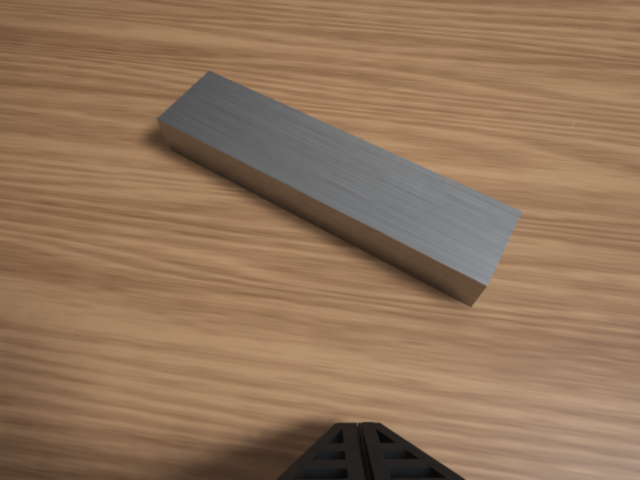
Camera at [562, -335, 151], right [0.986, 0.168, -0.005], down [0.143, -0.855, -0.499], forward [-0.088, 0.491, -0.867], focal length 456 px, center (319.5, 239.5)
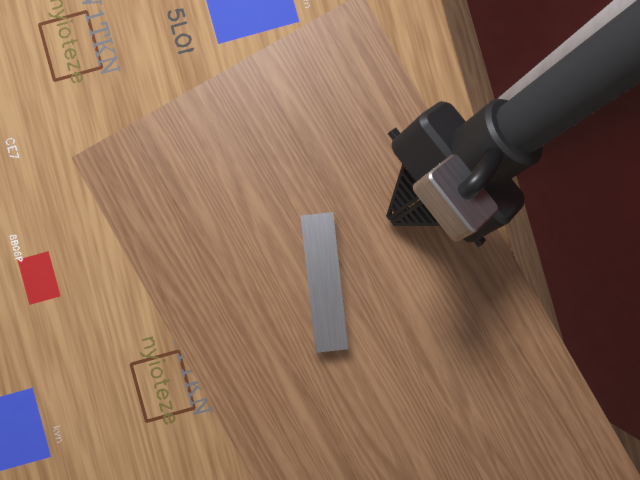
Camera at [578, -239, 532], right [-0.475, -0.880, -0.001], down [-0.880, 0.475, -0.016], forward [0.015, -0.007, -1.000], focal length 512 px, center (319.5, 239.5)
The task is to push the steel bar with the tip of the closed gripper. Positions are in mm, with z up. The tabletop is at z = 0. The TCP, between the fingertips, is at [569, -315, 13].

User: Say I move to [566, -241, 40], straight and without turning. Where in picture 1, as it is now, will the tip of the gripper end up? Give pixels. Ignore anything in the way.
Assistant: [385, 162]

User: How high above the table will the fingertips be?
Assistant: 40 mm

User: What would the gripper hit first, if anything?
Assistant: Nothing

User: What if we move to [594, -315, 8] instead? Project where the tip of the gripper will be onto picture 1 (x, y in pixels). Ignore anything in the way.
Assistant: [441, 447]
